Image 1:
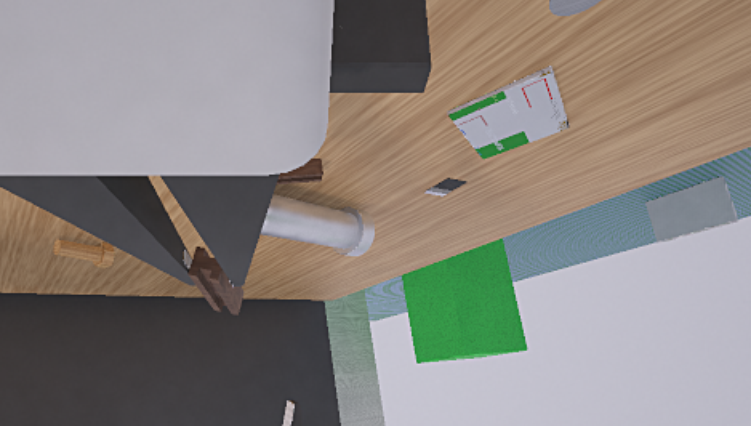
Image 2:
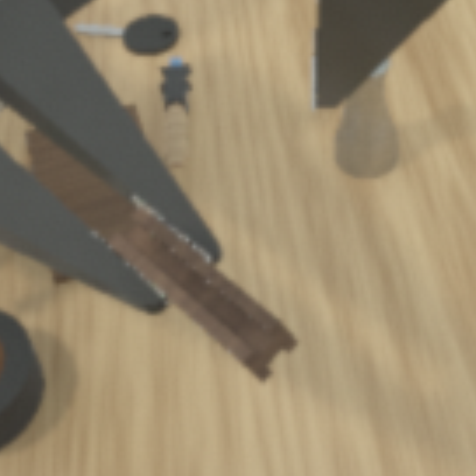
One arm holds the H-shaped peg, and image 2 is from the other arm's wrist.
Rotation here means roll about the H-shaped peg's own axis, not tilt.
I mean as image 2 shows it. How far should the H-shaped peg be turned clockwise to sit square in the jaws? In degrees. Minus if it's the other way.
11
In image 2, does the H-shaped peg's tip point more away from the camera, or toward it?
toward
